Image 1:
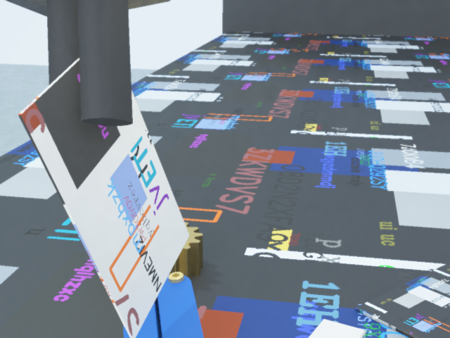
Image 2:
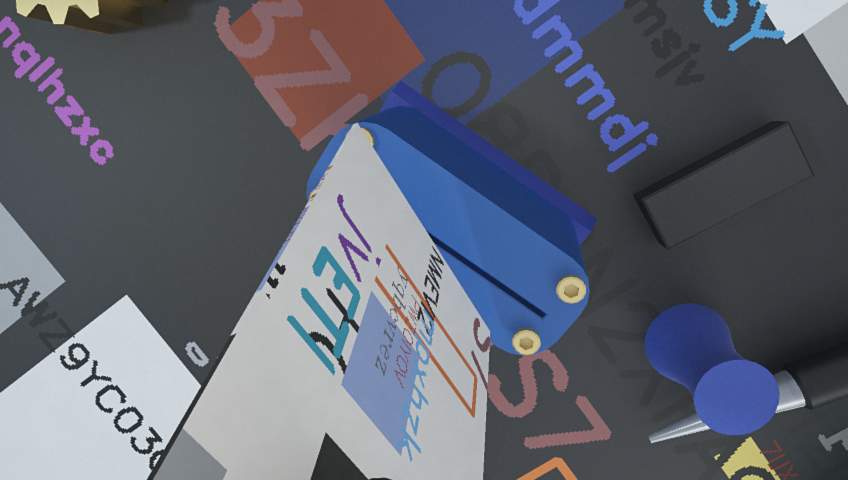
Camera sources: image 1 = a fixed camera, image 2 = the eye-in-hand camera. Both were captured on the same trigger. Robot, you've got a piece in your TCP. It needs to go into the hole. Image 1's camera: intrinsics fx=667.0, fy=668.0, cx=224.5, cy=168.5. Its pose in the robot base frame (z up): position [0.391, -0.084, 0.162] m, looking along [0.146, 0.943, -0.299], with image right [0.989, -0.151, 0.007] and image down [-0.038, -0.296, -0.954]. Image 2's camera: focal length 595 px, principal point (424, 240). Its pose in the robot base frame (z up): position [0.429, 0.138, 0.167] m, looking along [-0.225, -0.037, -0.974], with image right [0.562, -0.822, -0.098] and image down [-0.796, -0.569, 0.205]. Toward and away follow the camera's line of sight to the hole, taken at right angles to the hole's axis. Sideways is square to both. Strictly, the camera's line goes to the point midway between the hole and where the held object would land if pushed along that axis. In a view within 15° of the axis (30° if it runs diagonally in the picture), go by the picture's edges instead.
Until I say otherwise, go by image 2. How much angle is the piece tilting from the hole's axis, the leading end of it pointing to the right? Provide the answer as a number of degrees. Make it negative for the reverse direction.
-8
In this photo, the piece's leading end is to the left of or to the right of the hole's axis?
Left
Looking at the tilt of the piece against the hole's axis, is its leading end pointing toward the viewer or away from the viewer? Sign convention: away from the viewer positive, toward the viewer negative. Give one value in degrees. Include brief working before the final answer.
If it were straight, the piece would be seen about 20° from end-on
It's seen about 34° from end-on
Its tail end leans 34 - 20 = 14° away from the viewer, so its leading end points toward the viewer
Answer: -14
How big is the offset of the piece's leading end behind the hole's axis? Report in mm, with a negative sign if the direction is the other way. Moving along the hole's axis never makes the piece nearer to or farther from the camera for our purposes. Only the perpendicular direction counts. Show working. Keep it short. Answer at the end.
Image 2: leading end at (428, 237), hole at (443, 246)
Image 1: leading end at (163, 283), hole at (158, 318)
Let g be the gap along the axis, d the offset away from image 2's camera, and s the offset to the right in image 2
s ≈ -3.7 mm
In image 2 it looks -0.5 mm out along the axis: 0.34 g + 0.94 d + 0.04 s = -0.5
In image 1 it looks 11.6 mm out along the axis: 0.87 g - 0.07 d - 0.49 s = 11.6
Solving: g = 10.9 mm, d = -4.3 mm
Answer: -4.3
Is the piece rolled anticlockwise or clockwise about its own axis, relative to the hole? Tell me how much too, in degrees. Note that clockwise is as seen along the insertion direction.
Clockwise, 29 deg
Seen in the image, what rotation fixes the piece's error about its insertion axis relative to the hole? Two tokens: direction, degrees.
anticlockwise 29
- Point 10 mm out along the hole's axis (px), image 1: (154, 293)
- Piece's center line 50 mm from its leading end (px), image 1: (112, 169)
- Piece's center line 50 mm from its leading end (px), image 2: (382, 446)
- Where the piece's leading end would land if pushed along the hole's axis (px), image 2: (436, 222)
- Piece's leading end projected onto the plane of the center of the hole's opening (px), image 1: (167, 310)
